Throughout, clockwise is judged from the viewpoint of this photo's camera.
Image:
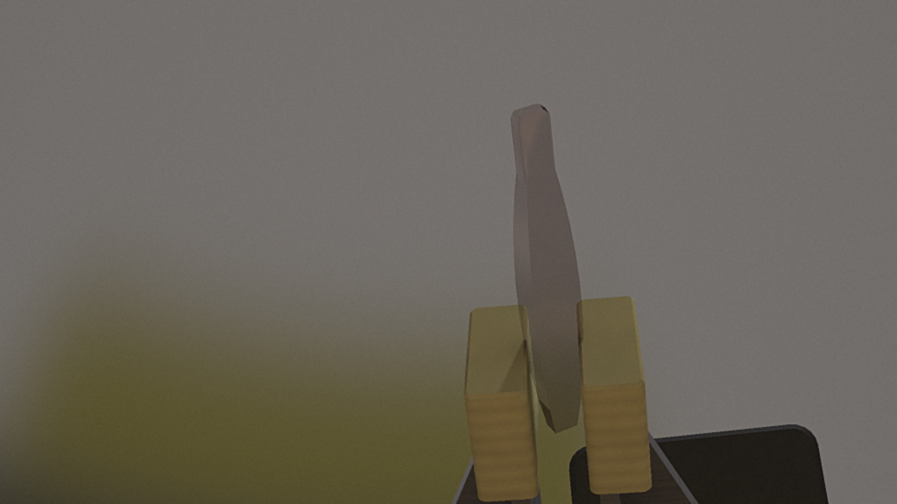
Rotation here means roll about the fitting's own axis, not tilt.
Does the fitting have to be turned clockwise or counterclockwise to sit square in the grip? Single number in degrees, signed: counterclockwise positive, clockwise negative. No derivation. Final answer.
-28
